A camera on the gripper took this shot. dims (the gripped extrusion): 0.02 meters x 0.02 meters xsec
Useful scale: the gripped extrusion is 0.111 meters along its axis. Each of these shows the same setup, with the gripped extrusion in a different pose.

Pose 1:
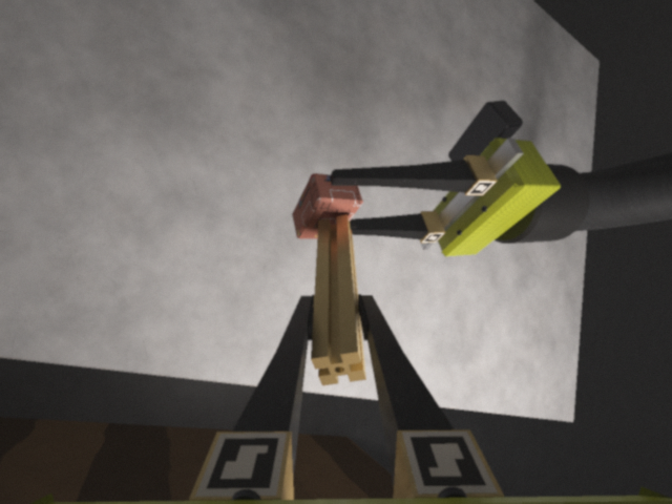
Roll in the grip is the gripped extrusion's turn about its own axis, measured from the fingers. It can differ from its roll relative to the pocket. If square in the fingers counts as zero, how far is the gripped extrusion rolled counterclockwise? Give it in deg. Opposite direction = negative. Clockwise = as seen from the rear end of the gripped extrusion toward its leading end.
13
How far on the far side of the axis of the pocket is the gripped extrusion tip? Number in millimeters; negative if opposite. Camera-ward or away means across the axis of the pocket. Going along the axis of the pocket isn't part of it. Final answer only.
3
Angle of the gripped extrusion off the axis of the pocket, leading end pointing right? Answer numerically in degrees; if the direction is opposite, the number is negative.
7
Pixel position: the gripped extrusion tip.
x=336, y=229
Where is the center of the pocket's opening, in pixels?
x=331, y=220
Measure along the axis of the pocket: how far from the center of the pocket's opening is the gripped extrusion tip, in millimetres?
6 mm

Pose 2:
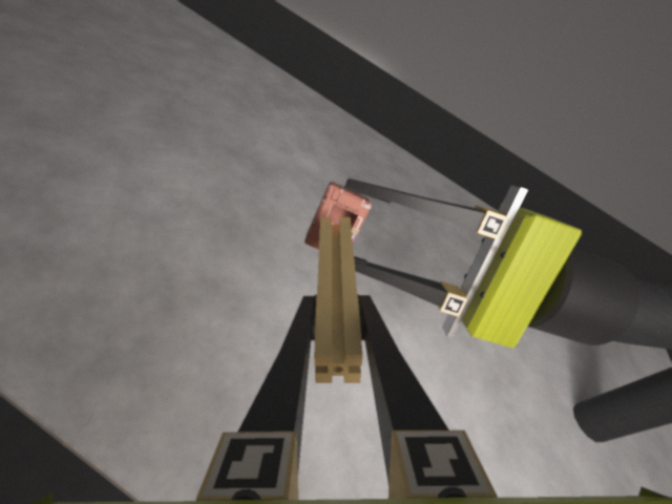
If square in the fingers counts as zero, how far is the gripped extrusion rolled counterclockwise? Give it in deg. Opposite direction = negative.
0
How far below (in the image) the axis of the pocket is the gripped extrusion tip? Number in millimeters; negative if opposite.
2
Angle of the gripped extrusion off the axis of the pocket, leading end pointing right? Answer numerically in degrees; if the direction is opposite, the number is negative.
-1
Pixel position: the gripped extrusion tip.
x=335, y=229
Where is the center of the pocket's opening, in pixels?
x=339, y=222
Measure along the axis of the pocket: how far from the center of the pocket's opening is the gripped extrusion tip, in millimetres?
Unclear from nearly end-on: probably 0 to 16 mm. A look from the side would help.

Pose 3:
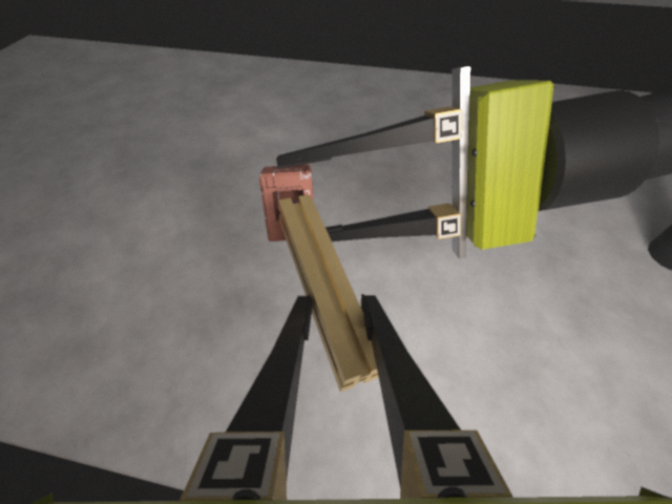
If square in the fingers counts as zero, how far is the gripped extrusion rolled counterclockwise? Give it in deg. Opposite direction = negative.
-6
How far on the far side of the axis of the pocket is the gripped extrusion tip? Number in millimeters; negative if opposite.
-2
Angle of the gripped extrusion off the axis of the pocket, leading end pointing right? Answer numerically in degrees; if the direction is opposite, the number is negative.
-22
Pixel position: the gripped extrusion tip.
x=294, y=208
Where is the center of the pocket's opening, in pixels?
x=289, y=205
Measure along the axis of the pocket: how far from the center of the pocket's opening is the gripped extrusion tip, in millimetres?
10 mm

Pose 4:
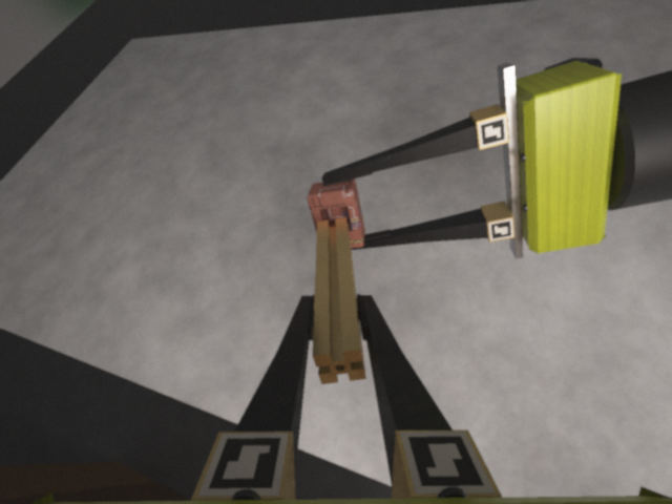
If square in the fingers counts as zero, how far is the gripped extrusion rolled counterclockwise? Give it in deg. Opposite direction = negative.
10
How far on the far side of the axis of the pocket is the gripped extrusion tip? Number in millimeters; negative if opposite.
2
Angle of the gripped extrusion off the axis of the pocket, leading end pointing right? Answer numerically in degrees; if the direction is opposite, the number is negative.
-9
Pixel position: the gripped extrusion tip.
x=334, y=232
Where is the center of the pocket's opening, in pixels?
x=336, y=220
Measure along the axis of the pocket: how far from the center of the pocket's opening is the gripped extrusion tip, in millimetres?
12 mm

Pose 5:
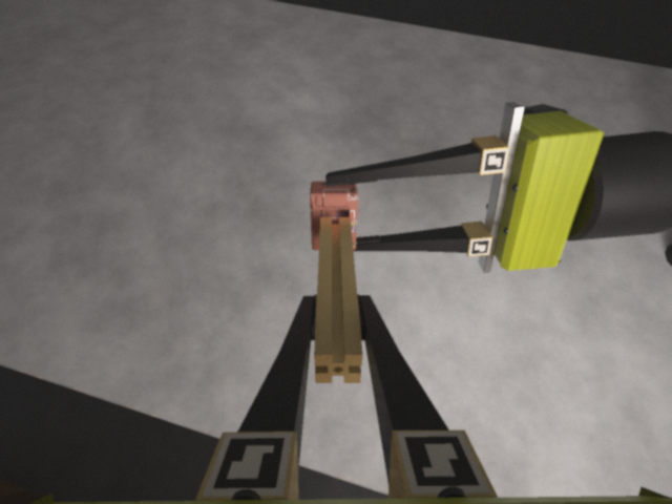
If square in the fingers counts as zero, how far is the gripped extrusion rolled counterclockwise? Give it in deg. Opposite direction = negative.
0
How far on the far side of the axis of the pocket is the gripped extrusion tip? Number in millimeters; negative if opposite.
0
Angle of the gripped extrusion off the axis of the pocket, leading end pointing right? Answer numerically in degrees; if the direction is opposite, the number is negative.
0
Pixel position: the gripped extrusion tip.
x=335, y=229
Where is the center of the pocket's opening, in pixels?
x=335, y=222
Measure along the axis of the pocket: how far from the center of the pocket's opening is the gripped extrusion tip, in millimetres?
10 mm

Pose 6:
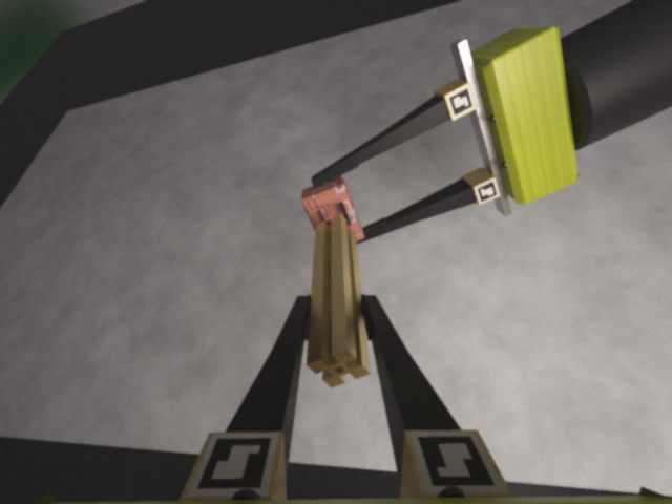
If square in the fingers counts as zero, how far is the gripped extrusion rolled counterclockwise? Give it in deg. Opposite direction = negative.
32
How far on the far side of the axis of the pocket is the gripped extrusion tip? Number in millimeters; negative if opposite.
0
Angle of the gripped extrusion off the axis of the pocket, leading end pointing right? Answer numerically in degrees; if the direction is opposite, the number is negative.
4
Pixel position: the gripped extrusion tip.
x=335, y=229
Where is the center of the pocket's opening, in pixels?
x=334, y=218
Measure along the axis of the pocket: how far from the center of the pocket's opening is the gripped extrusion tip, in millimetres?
18 mm

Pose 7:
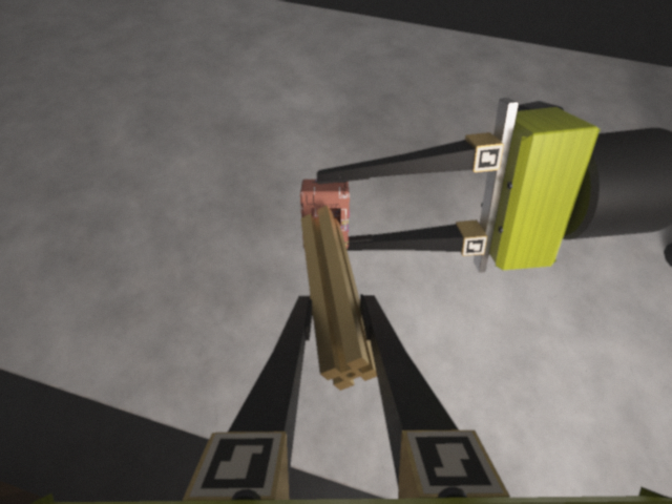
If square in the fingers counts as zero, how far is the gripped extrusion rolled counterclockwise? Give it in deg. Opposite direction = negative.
27
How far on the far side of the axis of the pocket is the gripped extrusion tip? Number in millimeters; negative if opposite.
-4
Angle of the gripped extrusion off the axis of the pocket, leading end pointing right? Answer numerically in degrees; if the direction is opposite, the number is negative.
-8
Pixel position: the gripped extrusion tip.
x=320, y=222
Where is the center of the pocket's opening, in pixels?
x=326, y=220
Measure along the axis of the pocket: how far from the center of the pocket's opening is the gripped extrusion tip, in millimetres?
8 mm
